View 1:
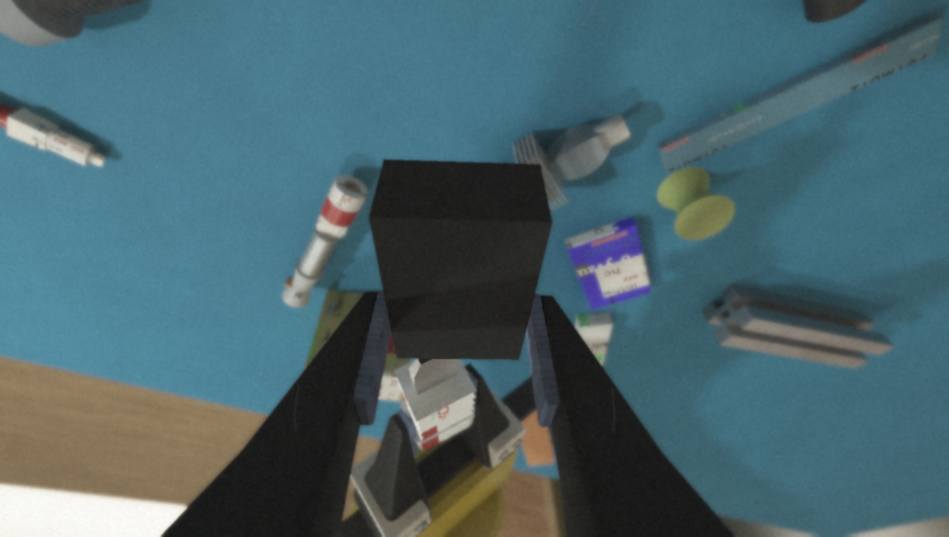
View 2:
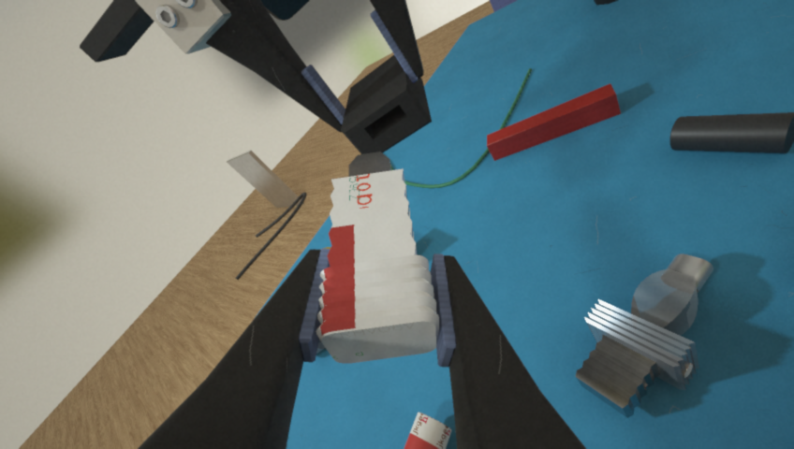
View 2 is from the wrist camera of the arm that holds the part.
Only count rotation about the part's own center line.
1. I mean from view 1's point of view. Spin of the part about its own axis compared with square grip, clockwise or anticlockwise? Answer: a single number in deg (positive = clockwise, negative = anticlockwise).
10

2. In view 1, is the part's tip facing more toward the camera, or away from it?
Toward

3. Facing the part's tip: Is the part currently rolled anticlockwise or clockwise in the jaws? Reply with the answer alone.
Clockwise

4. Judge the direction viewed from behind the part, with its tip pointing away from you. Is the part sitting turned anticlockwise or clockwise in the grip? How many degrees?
Anticlockwise, 10°

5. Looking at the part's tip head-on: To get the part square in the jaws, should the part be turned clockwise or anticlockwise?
Anticlockwise
